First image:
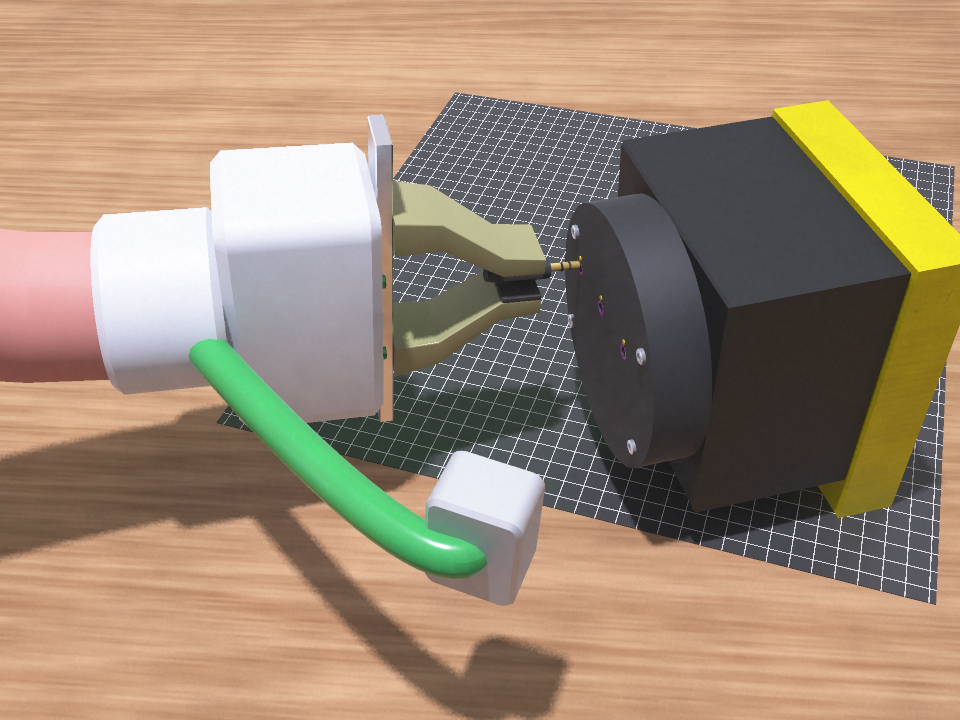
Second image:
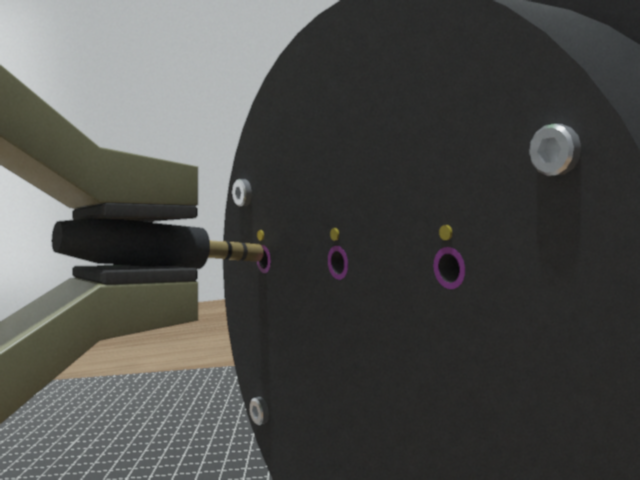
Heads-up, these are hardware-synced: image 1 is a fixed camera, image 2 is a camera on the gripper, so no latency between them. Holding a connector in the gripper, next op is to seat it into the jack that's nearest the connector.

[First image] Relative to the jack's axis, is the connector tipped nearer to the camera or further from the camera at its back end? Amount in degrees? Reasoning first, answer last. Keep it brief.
Leading end at [579, 264]
30 mm back along its center line: [509, 272]
If it were straight, that would be at [506, 277]
The difference has a component of 2.7 px nearer to the camera
At about 0.49 px/mm, that's 2.7 / 0.49 = 5.5 mm
Its back end leans asin(5.5 / 30) = 11° that way, so its leading end points further from the camera
Answer: Nearer, 11 degrees
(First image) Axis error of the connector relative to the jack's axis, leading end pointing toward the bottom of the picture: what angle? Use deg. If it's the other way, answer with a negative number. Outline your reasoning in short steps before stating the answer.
Leading end at [579, 264]
30 mm back along its center line: [509, 272]
If it were straight, that would be at [506, 277]
The difference has a component of 4.8 px toward the top of the picture
At about 2.56 px/mm, that's 4.8 / 2.56 = 1.9 mm
Its back end leans asin(1.9 / 30) = 4° that way, so its leading end points toward the bottom of the picture
Answer: 4
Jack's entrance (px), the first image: [580, 267]
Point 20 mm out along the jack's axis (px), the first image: [532, 276]
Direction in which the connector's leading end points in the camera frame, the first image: [0.93, -0.13, 0.34]
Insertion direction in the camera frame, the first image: [0.97, -0.19, 0.15]
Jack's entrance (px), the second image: [263, 259]
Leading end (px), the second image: [260, 253]
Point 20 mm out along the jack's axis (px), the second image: [169, 270]
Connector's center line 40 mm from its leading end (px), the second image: [57, 236]
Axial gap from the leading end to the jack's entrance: 0.4 mm
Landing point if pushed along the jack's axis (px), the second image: [261, 253]
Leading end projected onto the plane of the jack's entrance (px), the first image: [580, 264]
